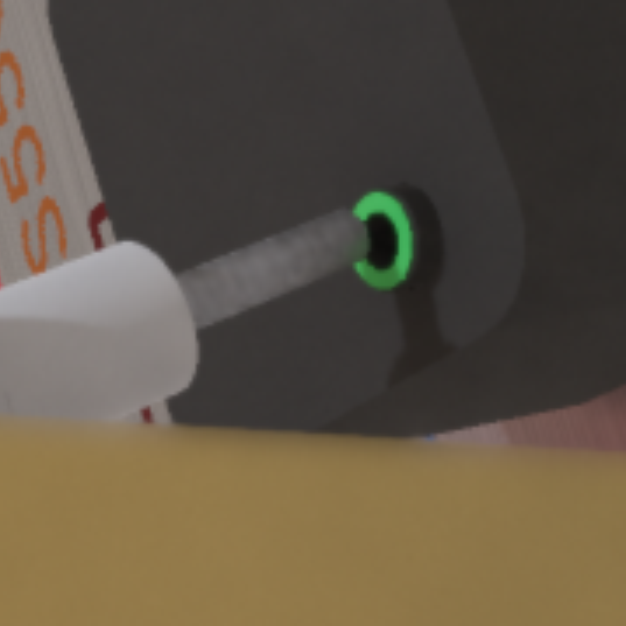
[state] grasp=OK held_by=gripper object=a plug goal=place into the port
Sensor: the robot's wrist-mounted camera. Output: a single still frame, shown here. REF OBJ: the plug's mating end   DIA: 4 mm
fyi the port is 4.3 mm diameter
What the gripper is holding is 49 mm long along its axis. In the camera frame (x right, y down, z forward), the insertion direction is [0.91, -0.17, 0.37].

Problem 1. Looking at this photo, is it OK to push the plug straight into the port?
Not yet. Swing the plug's rear end 11 degrees up in the image, pivoting on its leading end. Shift the plug 0.8 mm down in the image and 0.7 mm toward the camera. Then push it straight in.
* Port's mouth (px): (380, 241)
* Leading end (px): (355, 233)
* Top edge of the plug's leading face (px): (350, 214)
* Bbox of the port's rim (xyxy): [360, 210, 399, 271]
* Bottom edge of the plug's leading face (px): (361, 251)
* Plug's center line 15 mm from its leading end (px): (184, 303)
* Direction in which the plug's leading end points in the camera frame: [0.86, -0.36, 0.35]
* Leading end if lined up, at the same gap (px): (363, 243)
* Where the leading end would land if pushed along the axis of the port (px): (372, 230)
